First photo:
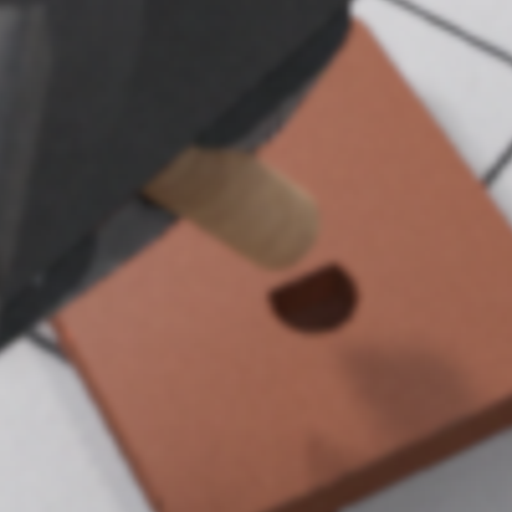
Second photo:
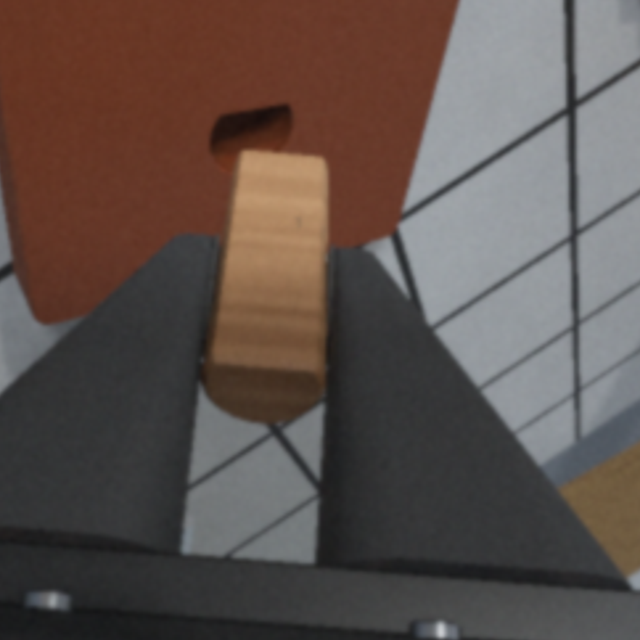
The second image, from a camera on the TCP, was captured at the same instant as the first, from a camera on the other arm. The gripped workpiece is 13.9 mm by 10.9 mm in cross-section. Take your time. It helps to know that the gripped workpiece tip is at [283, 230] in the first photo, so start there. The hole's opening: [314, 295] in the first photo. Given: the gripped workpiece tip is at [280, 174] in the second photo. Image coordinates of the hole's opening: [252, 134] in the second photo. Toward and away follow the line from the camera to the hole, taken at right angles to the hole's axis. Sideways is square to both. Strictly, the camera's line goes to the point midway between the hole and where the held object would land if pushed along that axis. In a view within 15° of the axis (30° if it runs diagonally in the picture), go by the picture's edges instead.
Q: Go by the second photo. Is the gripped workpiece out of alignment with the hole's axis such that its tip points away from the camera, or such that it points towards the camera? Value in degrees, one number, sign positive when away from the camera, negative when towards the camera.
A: 20
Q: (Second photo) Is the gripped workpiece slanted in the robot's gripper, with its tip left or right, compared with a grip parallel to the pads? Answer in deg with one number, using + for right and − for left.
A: 0
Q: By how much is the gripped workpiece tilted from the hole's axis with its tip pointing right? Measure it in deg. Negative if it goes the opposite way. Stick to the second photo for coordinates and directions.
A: 23
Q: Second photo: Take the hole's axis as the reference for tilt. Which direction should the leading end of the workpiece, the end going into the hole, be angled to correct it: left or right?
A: left
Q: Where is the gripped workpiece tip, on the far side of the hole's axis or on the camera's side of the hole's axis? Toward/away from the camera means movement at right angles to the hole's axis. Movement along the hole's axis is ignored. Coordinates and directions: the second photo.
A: Camera's side
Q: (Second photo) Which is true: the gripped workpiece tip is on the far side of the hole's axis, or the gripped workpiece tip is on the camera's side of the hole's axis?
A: Camera's side
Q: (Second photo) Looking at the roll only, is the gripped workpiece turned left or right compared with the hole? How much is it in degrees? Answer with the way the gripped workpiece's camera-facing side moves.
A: 2° left
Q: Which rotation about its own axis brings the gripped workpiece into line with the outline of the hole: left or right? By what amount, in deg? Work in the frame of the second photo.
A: 2° right
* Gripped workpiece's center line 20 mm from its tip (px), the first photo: [219, 186]
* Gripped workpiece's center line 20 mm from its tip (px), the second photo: [273, 261]
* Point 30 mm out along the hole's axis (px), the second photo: [344, 248]
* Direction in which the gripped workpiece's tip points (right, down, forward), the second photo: [0.04, -0.70, 0.71]
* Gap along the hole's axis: 16.0 mm
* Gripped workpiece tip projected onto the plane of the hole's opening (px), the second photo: [234, 117]
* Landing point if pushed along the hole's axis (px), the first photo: [284, 287]
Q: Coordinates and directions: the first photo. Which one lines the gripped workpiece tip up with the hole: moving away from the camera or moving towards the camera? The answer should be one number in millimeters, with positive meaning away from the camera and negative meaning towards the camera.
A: -1.8
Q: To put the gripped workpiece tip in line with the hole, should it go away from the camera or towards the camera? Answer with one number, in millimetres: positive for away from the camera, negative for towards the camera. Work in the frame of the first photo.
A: -1.8
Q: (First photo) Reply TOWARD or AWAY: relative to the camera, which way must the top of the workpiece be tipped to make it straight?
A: AWAY
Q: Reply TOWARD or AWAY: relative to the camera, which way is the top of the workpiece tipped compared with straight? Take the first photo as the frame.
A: TOWARD
